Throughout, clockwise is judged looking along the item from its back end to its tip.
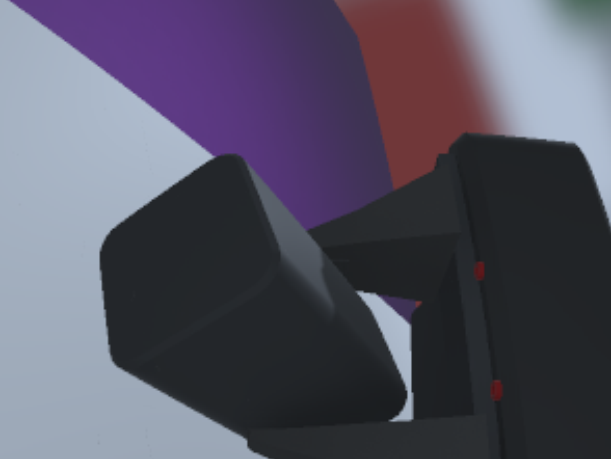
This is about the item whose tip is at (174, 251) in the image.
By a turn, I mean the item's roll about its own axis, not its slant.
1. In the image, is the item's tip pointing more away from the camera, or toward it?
Toward
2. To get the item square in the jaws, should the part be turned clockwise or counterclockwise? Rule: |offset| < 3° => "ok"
Counterclockwise
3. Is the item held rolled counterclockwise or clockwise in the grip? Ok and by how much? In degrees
Clockwise, 19°
